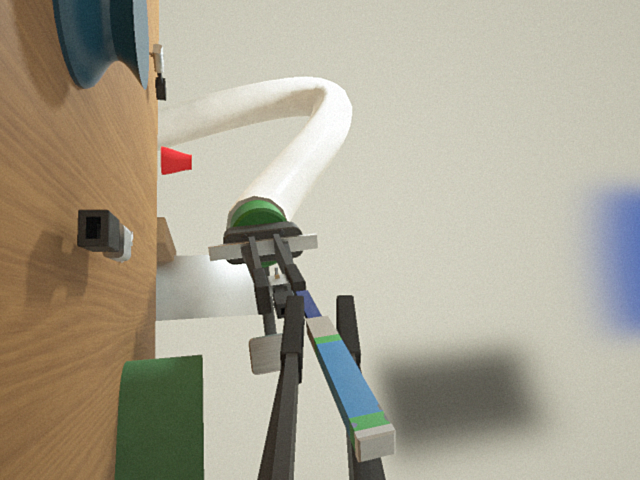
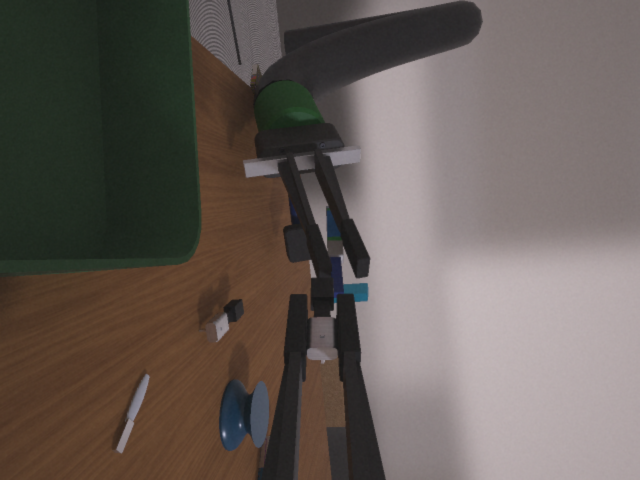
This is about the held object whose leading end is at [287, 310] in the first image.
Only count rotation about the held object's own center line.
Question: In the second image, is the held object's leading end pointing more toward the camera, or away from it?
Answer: away
